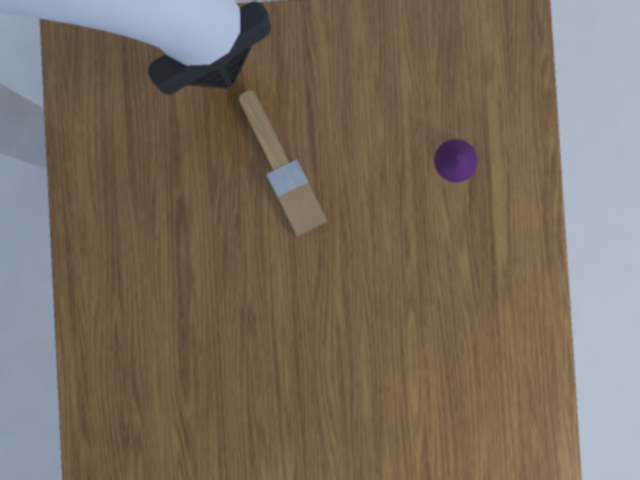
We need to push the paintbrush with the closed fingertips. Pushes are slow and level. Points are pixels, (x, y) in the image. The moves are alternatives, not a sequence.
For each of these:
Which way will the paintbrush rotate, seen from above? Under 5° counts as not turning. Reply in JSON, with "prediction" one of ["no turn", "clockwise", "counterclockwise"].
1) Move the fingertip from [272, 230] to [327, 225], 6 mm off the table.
{"prediction": "counterclockwise"}
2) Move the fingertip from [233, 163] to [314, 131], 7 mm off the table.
{"prediction": "clockwise"}
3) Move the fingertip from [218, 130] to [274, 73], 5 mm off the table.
{"prediction": "clockwise"}
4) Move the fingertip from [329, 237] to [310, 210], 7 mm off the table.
{"prediction": "no turn"}
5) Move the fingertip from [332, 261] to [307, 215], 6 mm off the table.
{"prediction": "no turn"}
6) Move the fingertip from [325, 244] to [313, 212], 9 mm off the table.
{"prediction": "no turn"}
